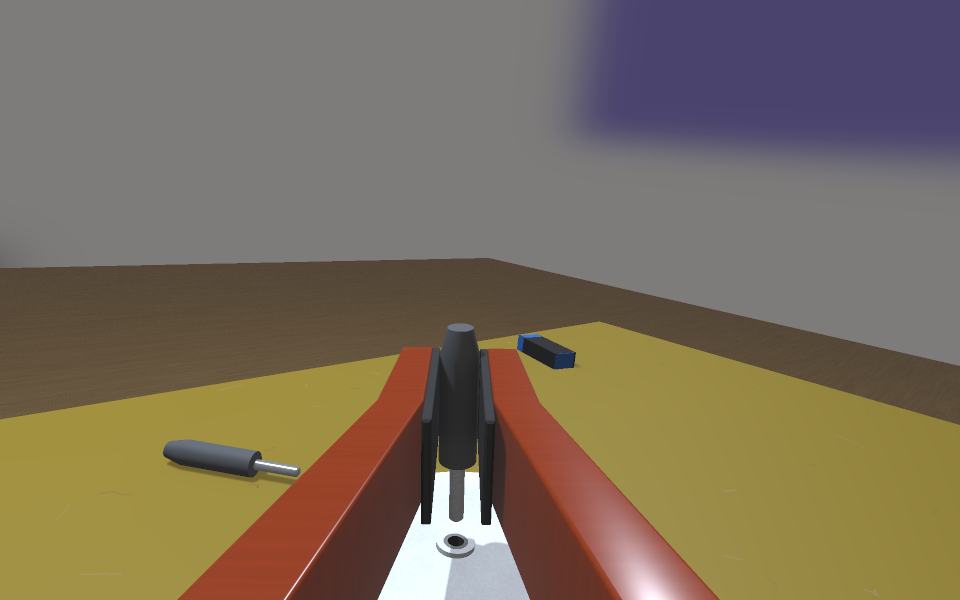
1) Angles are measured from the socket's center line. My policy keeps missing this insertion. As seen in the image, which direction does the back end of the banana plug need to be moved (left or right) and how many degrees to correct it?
Right, 4 degrees
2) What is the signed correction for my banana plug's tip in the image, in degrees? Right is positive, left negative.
-4°
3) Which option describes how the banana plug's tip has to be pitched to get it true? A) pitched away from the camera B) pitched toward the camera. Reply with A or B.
B
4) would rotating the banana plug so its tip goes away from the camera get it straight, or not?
no
